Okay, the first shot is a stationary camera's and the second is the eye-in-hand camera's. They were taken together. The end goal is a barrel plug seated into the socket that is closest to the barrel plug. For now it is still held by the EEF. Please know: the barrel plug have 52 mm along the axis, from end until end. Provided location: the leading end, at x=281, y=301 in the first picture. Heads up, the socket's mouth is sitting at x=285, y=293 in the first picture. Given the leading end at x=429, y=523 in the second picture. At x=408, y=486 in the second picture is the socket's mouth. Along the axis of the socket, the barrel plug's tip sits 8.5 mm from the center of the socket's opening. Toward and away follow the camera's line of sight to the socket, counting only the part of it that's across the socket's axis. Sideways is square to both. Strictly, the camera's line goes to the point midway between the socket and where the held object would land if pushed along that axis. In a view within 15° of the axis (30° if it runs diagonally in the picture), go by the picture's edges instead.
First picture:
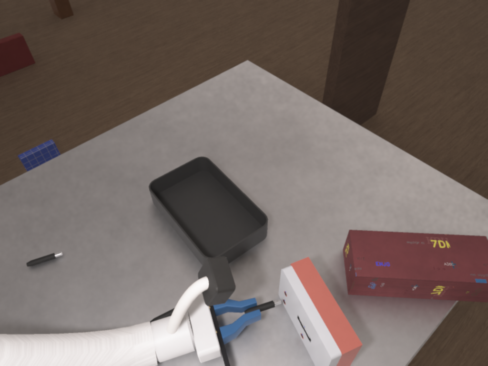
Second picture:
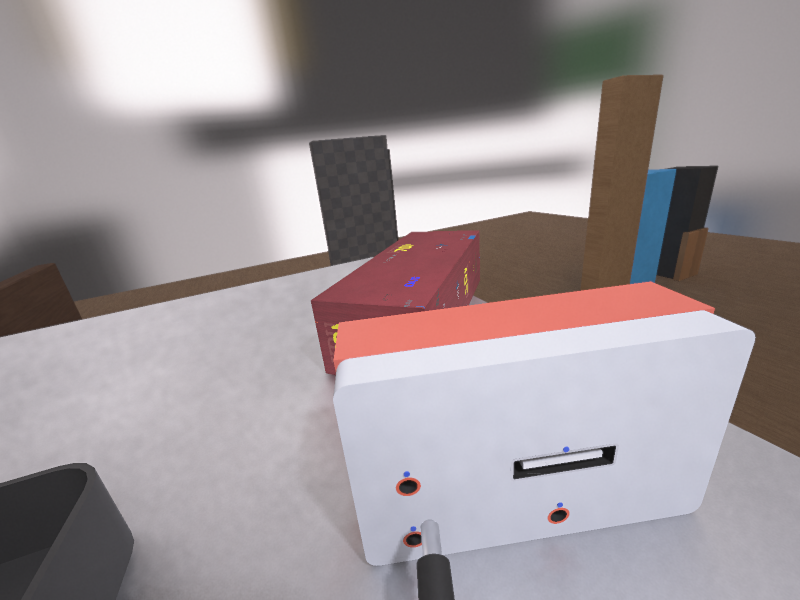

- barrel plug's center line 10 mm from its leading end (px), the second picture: x=432, y=560
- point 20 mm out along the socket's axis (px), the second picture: x=417, y=553
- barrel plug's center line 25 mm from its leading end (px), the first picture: x=263, y=307

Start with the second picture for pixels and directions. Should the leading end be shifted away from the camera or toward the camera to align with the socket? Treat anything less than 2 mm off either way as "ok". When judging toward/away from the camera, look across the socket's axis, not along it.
toward

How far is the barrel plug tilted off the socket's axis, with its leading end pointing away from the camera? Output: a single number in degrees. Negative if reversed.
-1
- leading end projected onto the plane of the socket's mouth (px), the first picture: x=286, y=298
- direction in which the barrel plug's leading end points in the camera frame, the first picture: [0.95, -0.25, 0.17]
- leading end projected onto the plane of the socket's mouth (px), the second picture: x=424, y=498
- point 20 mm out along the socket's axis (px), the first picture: x=272, y=299

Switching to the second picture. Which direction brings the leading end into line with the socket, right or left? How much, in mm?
5 mm left

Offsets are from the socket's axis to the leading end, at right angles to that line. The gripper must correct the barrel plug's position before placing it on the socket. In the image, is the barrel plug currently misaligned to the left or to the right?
To the right

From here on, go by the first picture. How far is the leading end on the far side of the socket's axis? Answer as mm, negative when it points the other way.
4

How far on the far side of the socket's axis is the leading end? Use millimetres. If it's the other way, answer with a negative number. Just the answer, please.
4

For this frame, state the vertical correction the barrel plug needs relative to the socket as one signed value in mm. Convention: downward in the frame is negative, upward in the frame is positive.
+7 mm

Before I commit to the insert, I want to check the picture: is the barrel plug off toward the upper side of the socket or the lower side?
It's off toward the lower side in the picture.
